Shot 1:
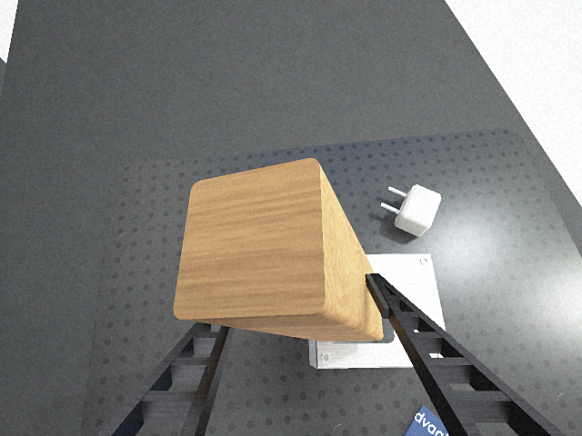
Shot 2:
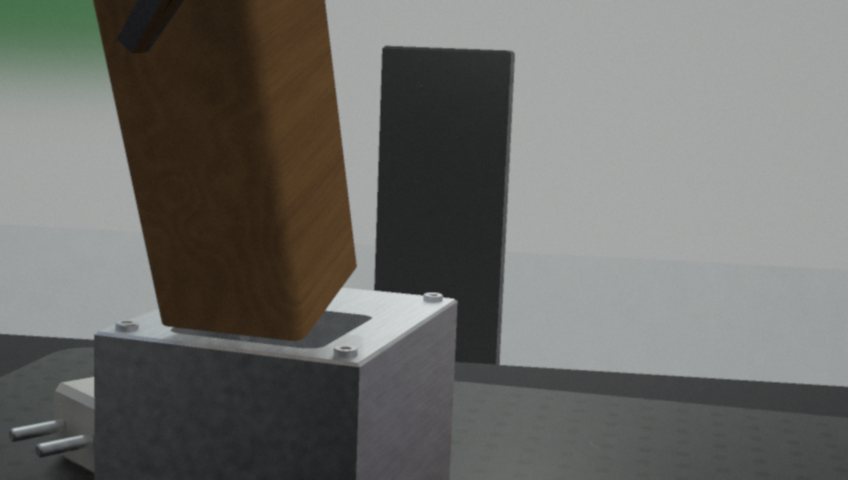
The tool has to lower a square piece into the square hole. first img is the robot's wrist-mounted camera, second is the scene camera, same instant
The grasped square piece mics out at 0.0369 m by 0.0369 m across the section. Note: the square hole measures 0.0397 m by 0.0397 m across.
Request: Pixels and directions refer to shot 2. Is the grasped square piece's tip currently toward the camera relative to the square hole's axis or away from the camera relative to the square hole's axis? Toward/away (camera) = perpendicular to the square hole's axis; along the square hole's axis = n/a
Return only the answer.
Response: toward
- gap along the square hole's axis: 9.3 mm
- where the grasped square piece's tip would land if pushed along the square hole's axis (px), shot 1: (344, 309)
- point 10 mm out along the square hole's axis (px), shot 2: (275, 284)
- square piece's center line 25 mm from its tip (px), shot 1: (337, 300)
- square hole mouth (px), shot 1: (358, 308)
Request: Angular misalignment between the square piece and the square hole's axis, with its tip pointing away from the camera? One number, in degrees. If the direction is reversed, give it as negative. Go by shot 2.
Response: 18
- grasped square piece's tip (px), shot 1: (347, 306)
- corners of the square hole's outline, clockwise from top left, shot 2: (163, 331), (238, 301), (377, 316), (318, 350)
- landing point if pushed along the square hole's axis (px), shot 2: (261, 330)
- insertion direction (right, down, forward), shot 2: [-0.04, 0.99, 0.16]
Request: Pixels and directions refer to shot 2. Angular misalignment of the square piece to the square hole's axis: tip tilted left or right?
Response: right
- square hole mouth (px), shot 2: (275, 323)
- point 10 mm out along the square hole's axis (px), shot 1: (361, 306)
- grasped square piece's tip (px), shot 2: (262, 292)
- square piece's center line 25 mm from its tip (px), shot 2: (246, 200)
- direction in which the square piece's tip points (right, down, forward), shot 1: [0.34, 0.38, 0.86]
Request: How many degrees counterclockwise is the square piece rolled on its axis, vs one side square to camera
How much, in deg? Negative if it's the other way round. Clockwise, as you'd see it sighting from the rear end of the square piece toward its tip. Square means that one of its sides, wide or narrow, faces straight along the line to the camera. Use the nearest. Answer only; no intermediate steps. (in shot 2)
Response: -29
